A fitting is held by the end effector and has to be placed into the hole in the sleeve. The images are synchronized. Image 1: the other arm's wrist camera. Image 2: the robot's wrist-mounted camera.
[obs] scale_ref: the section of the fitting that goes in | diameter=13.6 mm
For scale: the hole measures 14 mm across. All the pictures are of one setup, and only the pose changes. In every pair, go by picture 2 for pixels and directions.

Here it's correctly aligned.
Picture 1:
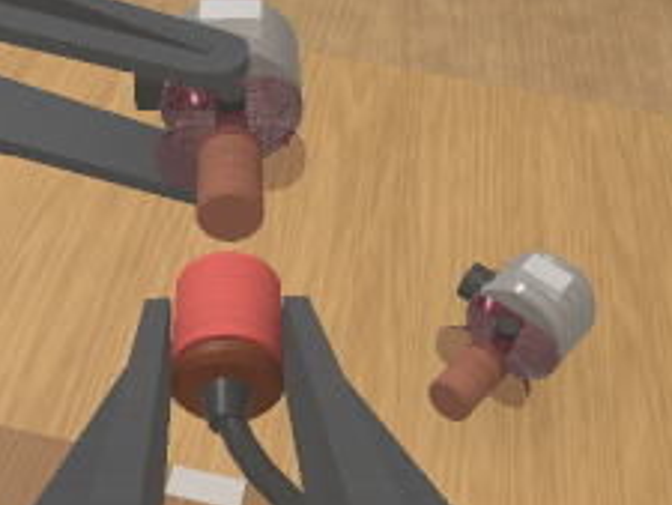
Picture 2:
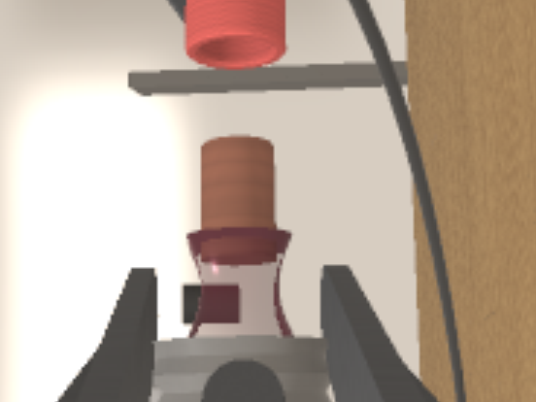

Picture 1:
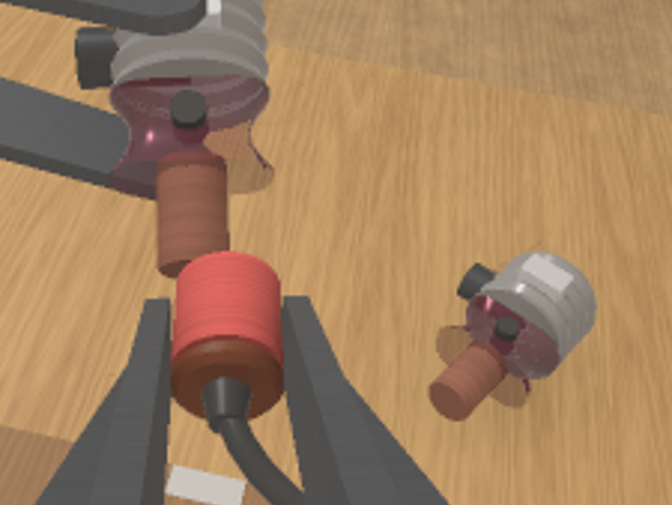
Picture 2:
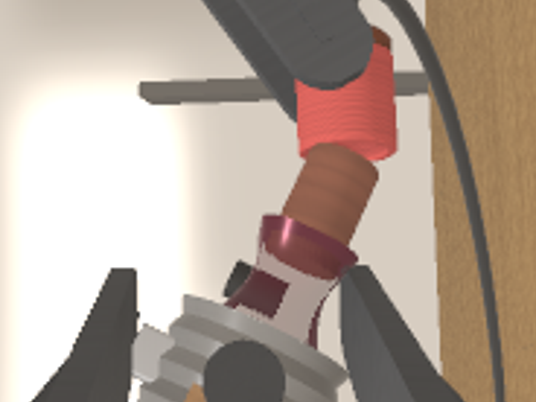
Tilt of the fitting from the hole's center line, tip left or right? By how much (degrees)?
right, 26°

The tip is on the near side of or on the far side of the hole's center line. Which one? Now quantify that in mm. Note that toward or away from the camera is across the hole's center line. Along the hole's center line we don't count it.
near side, 6.5 mm

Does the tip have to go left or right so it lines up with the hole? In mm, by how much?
right, 0.4 mm

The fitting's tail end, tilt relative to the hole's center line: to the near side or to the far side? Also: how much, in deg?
near side, 6°

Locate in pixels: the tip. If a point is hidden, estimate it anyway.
(346, 160)

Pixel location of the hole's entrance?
(347, 153)

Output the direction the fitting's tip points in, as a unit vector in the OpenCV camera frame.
[0.43, -0.86, 0.29]

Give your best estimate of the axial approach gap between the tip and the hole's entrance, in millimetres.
3.0 mm

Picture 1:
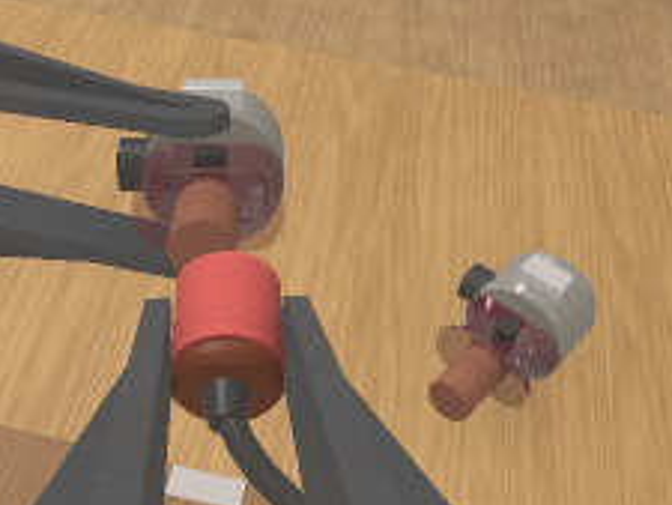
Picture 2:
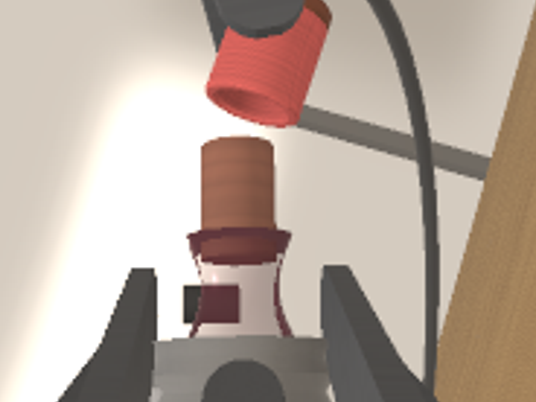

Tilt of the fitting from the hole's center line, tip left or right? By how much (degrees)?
left, 19°

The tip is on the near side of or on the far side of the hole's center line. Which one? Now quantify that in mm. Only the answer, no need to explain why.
near side, 5.3 mm

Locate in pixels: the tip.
(237, 145)

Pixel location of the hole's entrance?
(250, 107)

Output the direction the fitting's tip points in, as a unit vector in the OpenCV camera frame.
[-0.01, -0.96, 0.27]

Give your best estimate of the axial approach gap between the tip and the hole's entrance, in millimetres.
9.7 mm

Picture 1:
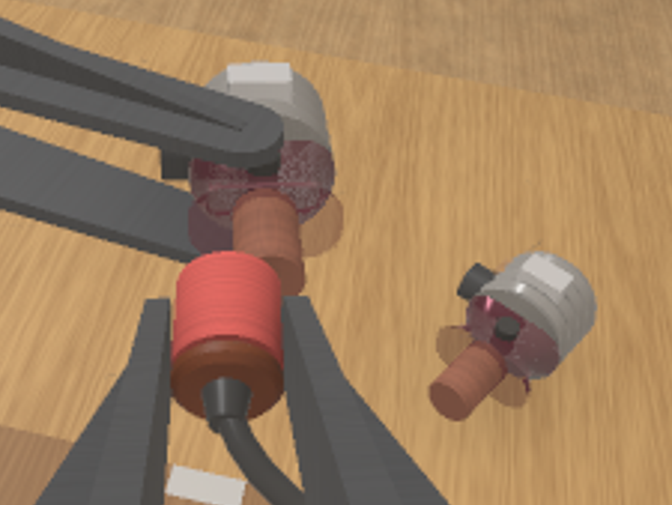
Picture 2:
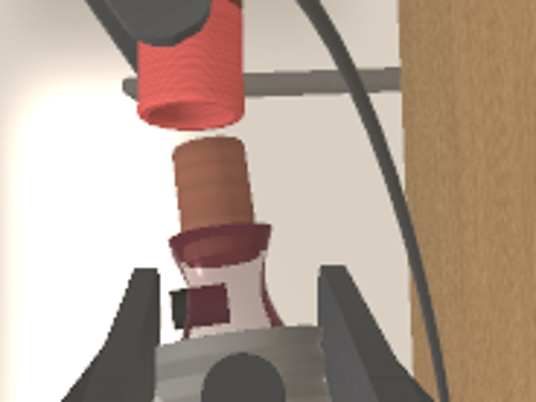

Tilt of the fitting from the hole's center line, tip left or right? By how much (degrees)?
left, 7°

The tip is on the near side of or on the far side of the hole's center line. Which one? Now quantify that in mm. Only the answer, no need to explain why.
far side, 7.7 mm

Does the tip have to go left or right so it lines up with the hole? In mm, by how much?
left, 3.1 mm

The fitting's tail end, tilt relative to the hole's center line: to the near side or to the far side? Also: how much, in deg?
near side, 2°

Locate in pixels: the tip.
(207, 147)

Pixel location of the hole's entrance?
(191, 116)

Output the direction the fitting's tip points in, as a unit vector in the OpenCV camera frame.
[-0.13, -0.95, 0.30]

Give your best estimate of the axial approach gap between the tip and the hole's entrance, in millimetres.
3.6 mm

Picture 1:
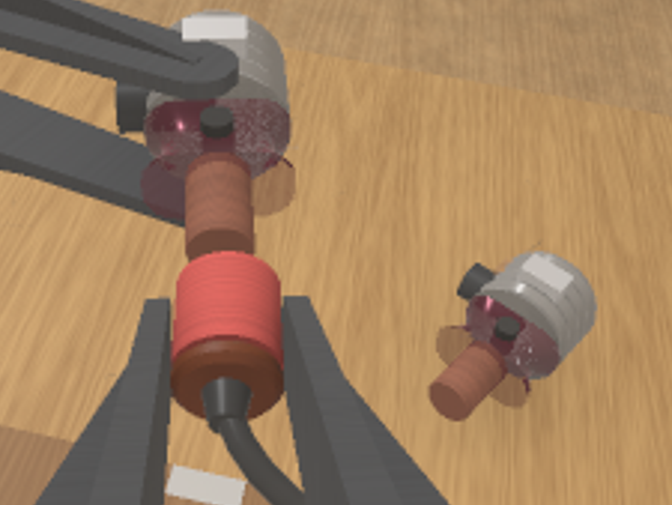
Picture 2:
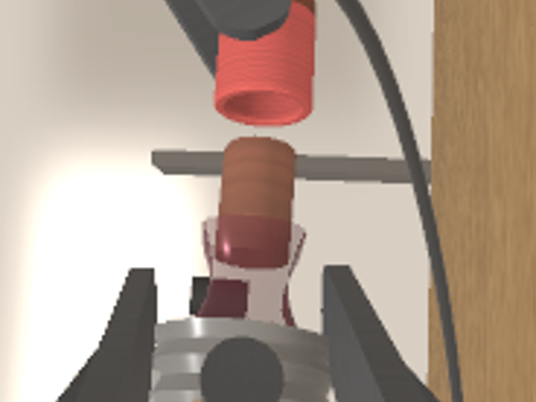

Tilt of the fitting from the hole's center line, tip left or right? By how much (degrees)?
right, 1°

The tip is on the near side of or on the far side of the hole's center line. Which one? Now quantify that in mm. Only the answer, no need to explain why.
near side, 1.8 mm

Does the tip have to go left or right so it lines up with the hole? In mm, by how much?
left, 0.1 mm

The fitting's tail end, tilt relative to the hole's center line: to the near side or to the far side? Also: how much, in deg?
near side, 2°

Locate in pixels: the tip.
(260, 149)

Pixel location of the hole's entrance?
(262, 109)

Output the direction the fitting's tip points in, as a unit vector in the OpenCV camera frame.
[0.09, -0.92, 0.39]

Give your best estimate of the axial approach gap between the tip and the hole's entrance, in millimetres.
9.1 mm
